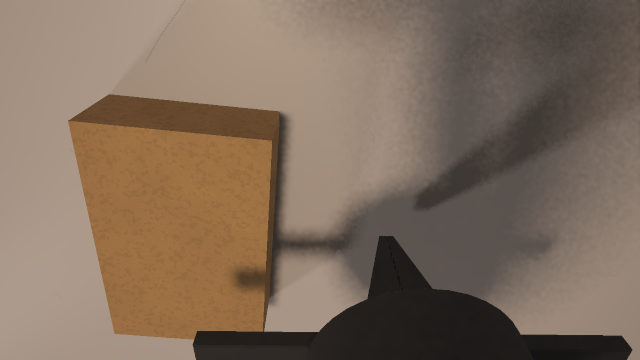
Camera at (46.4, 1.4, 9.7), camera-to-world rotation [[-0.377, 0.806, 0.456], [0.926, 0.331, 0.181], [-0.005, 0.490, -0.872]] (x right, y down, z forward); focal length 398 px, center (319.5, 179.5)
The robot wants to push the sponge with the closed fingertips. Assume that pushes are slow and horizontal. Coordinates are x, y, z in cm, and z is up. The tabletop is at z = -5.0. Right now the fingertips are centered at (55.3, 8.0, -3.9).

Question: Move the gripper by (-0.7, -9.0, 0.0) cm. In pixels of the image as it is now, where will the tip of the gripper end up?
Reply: (181, 158)

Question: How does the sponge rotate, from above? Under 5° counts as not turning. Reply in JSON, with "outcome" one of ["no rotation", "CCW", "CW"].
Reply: {"outcome": "CCW"}

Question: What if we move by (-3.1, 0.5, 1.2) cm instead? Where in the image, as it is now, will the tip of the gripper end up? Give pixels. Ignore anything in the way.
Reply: (439, 206)

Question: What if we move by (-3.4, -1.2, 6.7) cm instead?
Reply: (444, 299)
